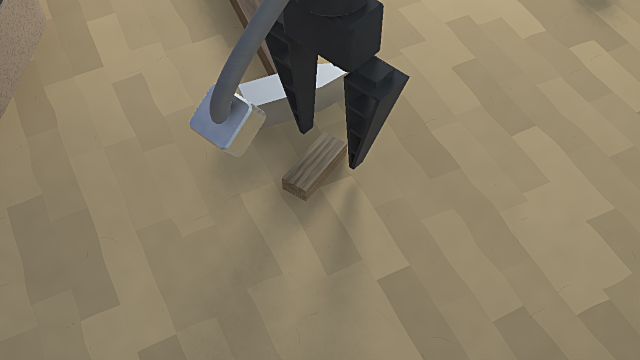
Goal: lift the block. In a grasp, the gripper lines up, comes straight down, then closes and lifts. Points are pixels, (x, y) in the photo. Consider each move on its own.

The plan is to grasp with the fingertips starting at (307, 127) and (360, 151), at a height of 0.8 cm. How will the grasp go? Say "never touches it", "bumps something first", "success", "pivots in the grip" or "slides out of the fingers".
success

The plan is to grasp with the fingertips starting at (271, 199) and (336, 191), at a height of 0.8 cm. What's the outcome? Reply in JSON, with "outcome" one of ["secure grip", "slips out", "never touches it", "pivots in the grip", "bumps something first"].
{"outcome": "slips out"}

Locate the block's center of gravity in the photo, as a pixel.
(315, 165)

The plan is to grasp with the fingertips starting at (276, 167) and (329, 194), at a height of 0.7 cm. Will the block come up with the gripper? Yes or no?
Yes

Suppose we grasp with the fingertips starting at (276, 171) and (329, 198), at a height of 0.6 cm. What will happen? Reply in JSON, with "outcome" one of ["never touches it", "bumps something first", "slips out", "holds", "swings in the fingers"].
{"outcome": "holds"}

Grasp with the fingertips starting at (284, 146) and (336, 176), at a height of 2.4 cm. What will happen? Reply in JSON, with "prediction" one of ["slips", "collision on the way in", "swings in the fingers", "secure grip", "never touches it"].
{"prediction": "never touches it"}

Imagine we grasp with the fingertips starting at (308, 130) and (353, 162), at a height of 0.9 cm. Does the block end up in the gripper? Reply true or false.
true

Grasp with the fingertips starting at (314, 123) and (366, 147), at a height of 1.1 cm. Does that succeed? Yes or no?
No

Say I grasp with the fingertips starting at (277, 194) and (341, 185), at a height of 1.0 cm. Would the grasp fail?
Yes.

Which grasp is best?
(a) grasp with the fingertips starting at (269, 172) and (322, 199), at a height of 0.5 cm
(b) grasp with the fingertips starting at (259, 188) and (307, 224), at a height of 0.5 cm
(a)
